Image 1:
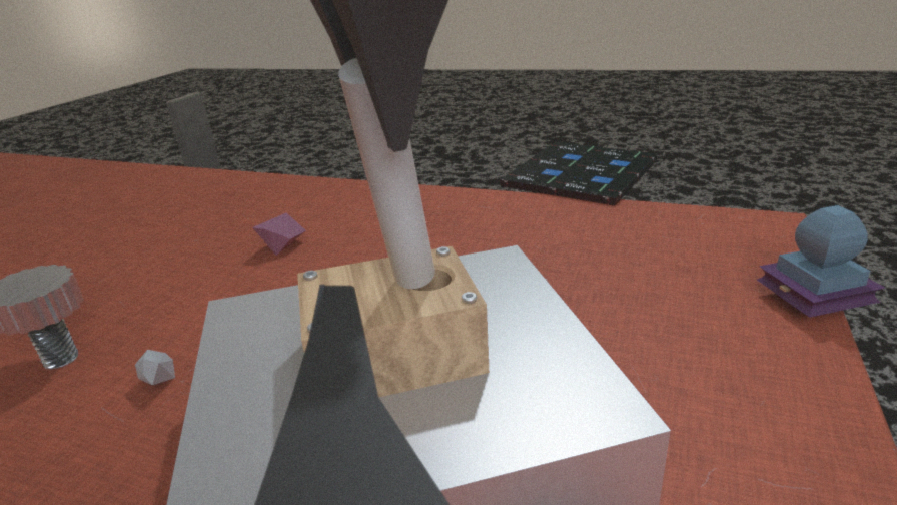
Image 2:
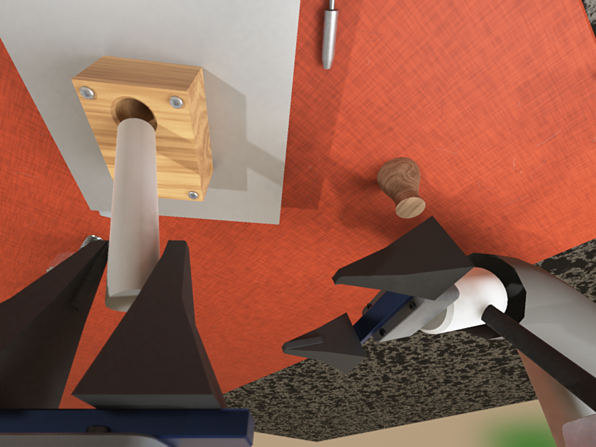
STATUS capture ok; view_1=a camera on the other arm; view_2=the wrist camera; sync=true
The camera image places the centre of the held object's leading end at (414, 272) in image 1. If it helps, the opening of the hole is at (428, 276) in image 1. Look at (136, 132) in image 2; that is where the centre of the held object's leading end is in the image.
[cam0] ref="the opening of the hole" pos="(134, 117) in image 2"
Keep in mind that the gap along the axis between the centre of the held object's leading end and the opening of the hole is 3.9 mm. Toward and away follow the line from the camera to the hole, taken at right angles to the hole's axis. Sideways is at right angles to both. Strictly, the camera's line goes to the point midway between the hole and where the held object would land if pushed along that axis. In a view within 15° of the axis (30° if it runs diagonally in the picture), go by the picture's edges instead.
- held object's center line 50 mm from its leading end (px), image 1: (393, 181)
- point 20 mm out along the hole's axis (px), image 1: (424, 234)
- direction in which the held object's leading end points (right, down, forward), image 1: [0.11, 0.68, 0.72]
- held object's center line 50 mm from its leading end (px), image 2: (135, 205)
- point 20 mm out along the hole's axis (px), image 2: (117, 138)
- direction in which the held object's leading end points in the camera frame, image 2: [-0.28, -0.79, 0.54]
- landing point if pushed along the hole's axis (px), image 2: (139, 129)
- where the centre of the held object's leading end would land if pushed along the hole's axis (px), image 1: (415, 280)
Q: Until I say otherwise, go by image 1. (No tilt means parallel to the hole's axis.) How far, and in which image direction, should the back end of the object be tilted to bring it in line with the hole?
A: 5° to the right
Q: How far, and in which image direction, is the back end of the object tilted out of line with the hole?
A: 5° to the left
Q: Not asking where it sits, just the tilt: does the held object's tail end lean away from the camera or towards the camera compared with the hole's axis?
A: towards
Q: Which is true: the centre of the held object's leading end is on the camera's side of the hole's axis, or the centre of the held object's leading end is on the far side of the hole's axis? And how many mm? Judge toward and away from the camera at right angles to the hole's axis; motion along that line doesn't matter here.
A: camera's side, 2 mm
